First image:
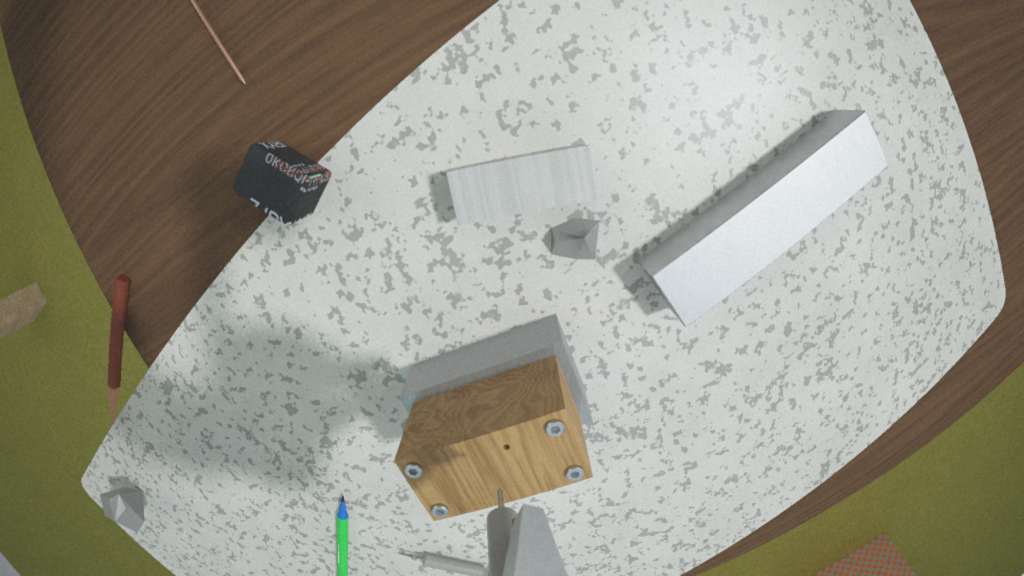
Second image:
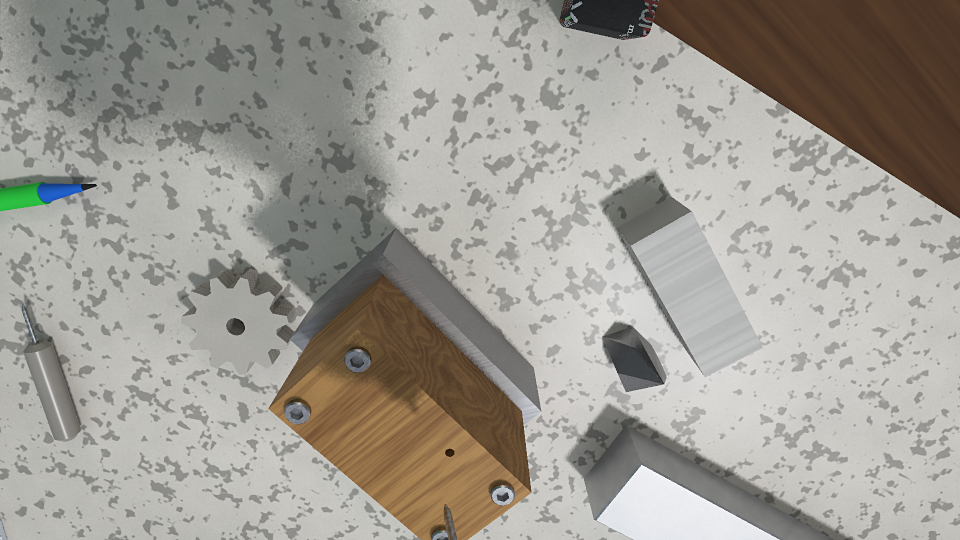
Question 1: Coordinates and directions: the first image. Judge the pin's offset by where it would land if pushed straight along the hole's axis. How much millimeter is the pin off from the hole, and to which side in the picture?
1.9 mm to the left
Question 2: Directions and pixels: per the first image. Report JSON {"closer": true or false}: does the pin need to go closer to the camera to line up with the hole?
{"closer": false}
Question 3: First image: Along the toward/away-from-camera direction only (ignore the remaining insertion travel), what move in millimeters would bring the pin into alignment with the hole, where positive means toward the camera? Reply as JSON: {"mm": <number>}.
{"mm": -0.7}
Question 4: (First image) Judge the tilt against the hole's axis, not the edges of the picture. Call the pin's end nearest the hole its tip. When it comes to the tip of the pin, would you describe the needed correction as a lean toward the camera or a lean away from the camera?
Toward
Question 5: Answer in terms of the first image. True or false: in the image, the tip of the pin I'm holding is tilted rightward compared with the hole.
False
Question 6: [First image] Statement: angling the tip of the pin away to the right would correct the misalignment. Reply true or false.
true
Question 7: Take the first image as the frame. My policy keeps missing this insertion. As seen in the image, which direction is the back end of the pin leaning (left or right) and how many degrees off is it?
Right, 4 degrees
